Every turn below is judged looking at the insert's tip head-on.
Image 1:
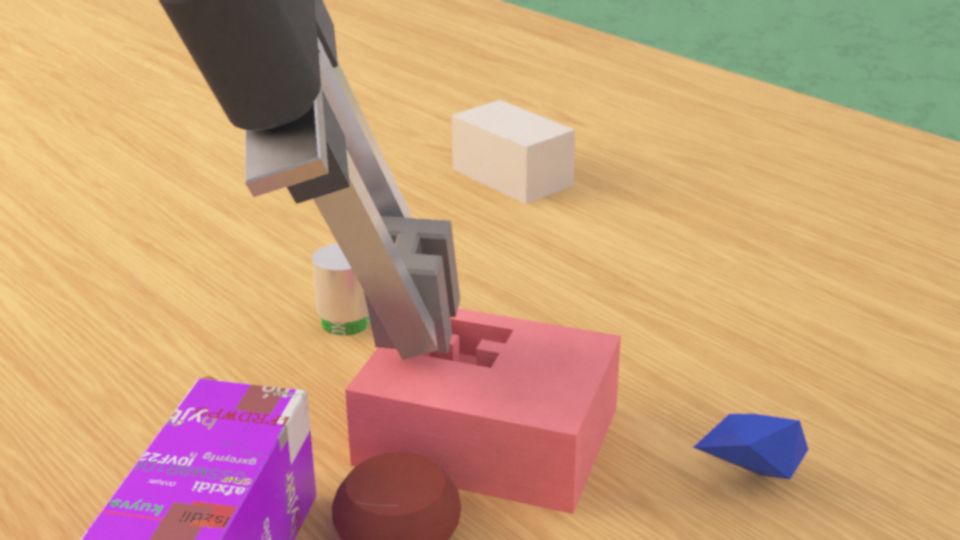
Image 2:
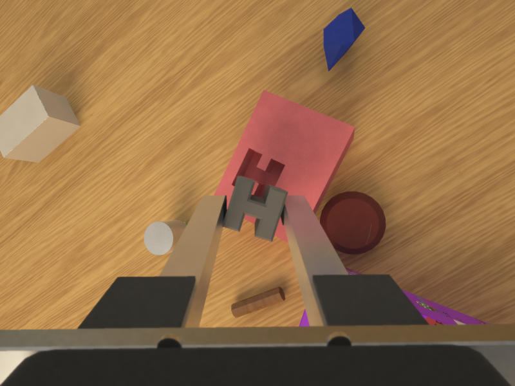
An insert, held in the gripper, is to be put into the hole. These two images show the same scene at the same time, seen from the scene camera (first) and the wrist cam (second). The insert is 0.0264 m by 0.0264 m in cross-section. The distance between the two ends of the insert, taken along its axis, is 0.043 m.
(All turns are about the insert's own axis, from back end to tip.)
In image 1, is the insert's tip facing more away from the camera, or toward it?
away
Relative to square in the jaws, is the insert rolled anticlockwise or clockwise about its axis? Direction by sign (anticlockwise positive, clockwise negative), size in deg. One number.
18
